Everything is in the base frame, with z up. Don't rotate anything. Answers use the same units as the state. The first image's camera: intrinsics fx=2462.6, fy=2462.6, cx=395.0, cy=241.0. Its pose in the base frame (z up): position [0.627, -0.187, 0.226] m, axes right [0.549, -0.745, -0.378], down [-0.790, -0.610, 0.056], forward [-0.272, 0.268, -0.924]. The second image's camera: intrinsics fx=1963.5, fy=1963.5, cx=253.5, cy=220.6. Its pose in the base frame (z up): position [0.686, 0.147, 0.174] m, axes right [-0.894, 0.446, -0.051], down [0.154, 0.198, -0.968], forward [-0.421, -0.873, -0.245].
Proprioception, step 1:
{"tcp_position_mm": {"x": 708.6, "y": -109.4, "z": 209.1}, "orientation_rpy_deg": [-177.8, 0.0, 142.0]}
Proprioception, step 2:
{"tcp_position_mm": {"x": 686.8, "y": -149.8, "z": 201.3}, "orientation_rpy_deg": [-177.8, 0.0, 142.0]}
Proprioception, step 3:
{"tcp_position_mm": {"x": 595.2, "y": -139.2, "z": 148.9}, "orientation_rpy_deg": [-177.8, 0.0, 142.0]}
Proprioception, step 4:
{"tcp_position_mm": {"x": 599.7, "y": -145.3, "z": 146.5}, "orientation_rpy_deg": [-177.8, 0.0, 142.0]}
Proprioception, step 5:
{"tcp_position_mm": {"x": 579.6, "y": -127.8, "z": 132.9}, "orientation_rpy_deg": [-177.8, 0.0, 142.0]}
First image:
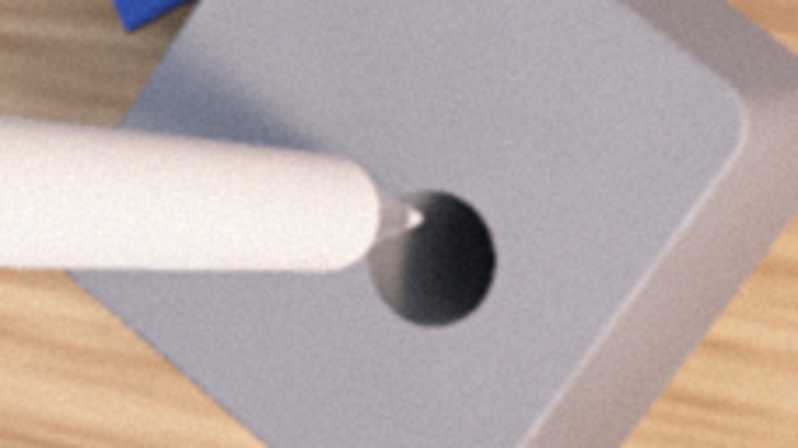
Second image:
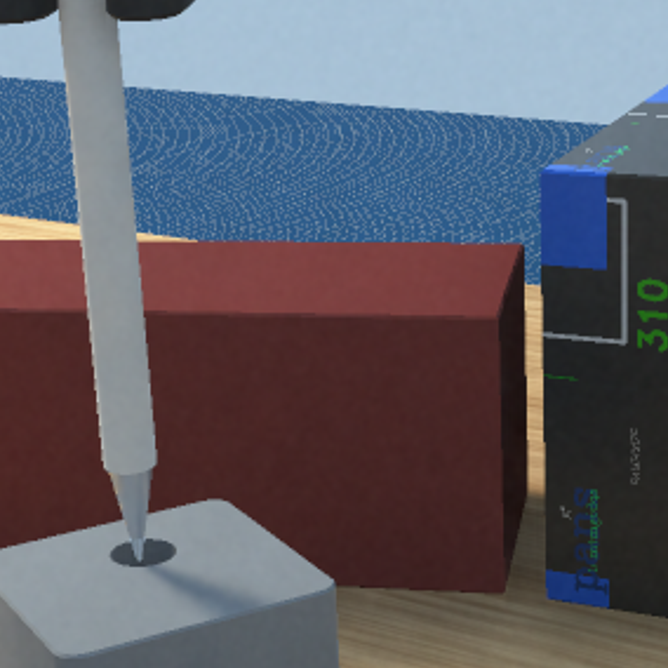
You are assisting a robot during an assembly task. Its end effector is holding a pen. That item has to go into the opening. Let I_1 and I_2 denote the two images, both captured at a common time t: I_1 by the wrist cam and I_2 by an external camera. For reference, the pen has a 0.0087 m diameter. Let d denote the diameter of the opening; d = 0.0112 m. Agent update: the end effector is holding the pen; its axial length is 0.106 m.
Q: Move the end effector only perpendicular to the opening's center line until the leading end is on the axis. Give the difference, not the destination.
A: {"x": -1.9, "y": -2.9, "z": 0.0}
